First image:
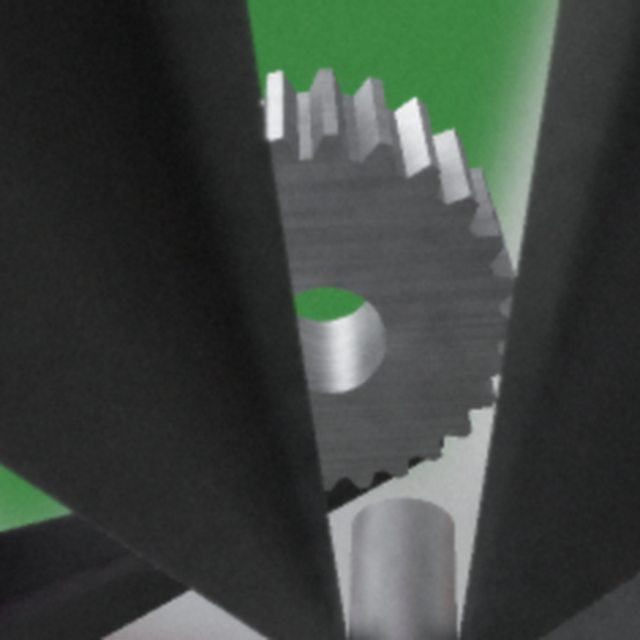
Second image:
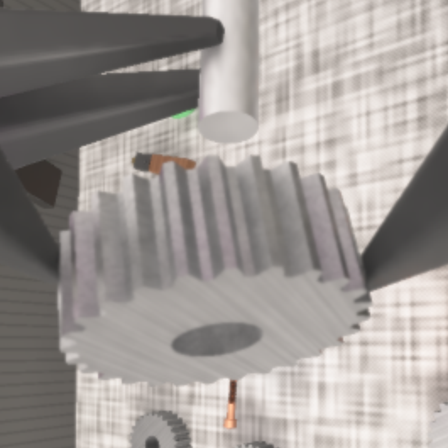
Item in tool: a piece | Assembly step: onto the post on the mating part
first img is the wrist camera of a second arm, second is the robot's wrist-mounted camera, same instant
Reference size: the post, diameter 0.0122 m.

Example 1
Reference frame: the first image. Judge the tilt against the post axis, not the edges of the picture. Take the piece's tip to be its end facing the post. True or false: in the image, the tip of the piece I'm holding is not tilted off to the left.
True

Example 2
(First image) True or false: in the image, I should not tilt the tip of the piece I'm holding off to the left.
False

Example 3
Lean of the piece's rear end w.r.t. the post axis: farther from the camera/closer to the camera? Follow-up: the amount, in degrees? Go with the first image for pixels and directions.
Farther, 13 deg

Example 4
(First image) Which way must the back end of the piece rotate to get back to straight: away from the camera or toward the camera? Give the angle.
Toward the camera, 13°

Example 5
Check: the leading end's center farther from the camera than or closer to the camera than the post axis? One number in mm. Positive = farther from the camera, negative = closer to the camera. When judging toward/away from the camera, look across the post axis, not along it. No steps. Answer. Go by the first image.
0.7

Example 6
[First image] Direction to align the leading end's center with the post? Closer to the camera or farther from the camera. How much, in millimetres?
Closer, 0.7 mm

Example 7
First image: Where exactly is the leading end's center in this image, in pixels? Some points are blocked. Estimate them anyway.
(327, 343)

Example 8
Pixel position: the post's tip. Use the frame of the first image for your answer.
(403, 528)

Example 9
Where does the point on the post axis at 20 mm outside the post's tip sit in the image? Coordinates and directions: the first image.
(403, 395)

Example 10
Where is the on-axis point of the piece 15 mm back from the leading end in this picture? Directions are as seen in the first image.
(324, 280)

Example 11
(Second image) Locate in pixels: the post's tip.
(228, 128)

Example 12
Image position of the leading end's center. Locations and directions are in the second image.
(203, 248)

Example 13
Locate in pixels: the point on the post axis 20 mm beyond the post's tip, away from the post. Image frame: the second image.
(226, 221)

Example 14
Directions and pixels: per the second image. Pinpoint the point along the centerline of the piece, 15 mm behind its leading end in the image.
(215, 327)

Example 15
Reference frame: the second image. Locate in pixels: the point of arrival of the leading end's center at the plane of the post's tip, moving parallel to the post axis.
(208, 101)

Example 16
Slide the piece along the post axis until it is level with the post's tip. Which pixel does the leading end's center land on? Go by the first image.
(320, 529)

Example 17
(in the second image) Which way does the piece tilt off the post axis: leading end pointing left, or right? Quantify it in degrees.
Left, 9 deg
